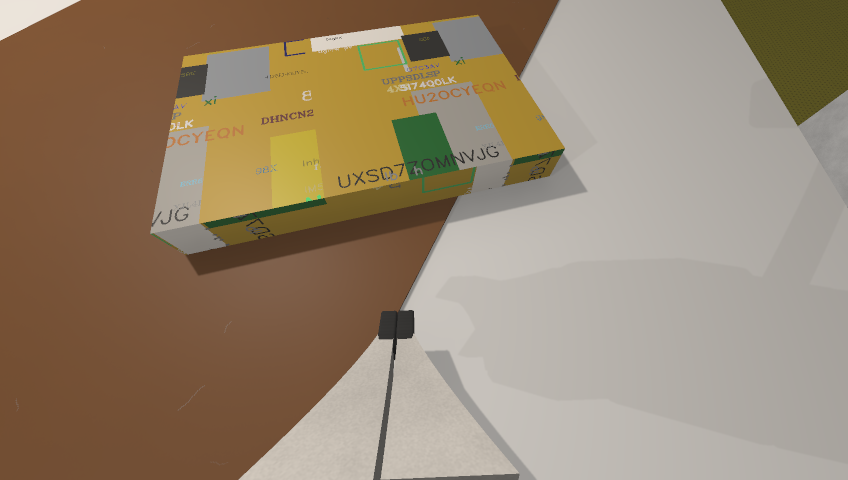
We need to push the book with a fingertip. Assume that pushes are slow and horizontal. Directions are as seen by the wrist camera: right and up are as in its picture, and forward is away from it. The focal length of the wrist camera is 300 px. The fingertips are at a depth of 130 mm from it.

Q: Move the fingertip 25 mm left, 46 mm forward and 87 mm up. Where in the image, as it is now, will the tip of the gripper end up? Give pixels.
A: [362, 148]

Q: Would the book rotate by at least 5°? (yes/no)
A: no
